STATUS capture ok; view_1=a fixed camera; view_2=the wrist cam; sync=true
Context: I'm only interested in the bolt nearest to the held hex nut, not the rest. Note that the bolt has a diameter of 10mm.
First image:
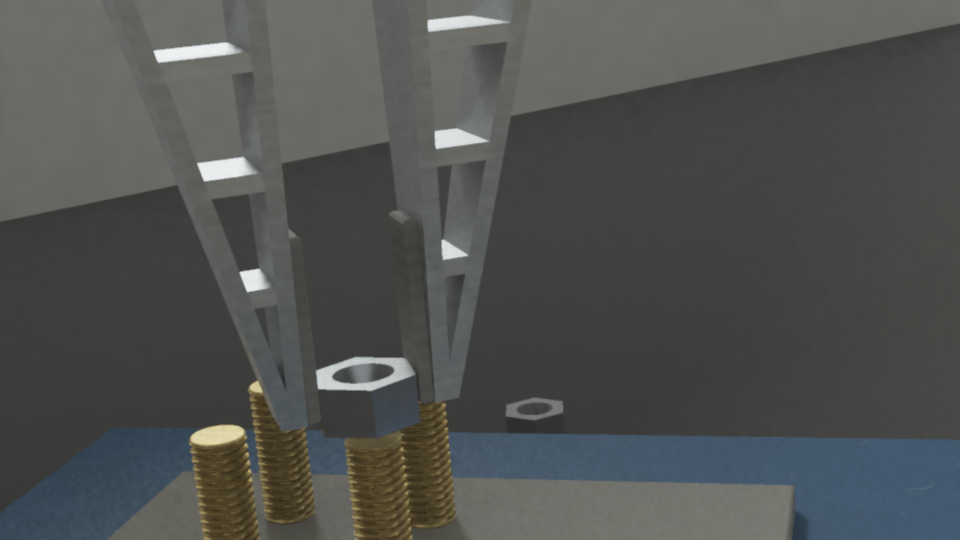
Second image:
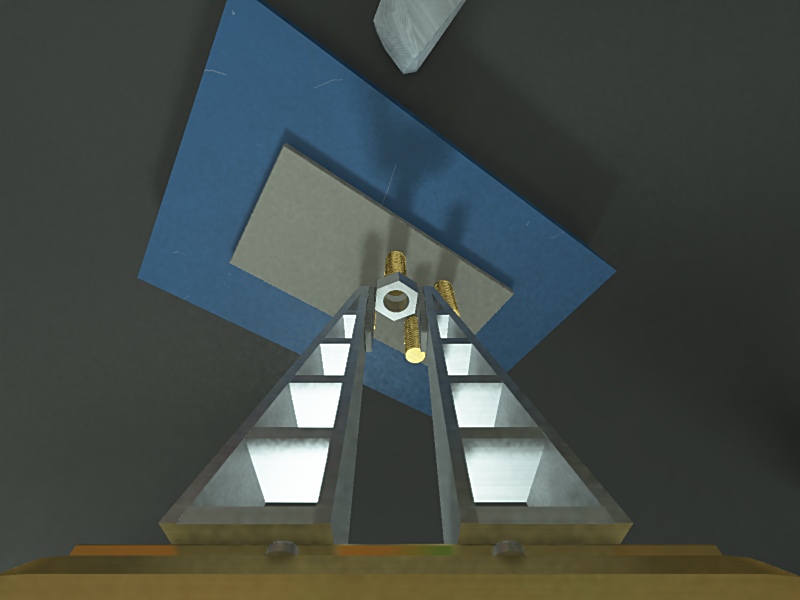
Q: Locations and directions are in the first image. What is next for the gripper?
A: Move the held hex nut 0.5 mm toward the viewer. Then push it straight on.
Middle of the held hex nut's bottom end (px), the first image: (368, 421)
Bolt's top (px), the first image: (372, 437)
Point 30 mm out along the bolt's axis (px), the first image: (354, 263)
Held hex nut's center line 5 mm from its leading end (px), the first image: (365, 393)
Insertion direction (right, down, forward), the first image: [0.08, 0.96, 0.25]
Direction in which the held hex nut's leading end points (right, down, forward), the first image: [0.08, 0.96, 0.25]
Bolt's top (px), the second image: (395, 286)
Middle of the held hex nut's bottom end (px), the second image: (396, 290)
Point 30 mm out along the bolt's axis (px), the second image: (395, 327)
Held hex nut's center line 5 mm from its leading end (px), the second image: (396, 297)
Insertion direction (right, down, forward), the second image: [0.00, -0.53, 0.85]
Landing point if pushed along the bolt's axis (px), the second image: (396, 287)
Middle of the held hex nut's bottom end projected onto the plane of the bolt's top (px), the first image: (370, 436)
